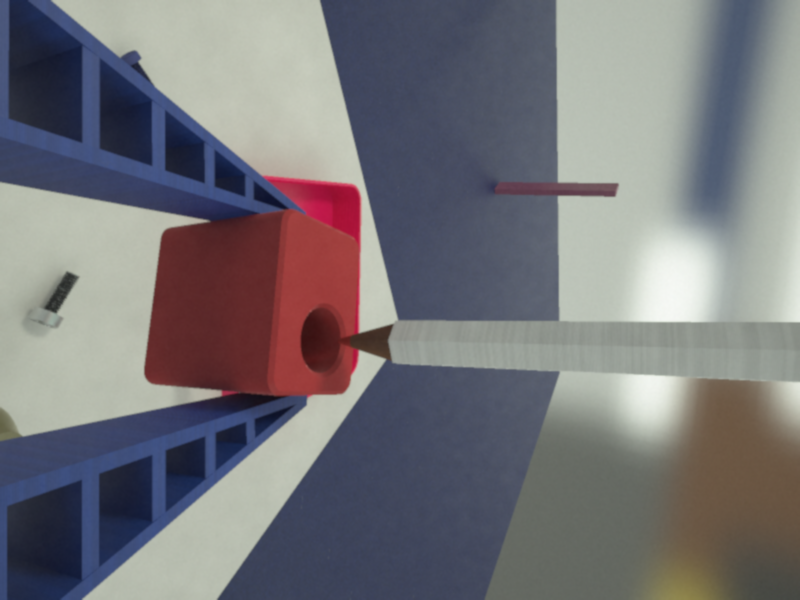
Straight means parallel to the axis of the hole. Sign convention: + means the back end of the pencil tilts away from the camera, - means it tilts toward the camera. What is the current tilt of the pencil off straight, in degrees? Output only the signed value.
+2.9

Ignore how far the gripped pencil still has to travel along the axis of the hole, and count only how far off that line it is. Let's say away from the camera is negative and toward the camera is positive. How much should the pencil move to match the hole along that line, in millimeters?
+4.9 mm

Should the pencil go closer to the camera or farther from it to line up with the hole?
Closer

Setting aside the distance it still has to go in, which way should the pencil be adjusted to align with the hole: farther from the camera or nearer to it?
Nearer
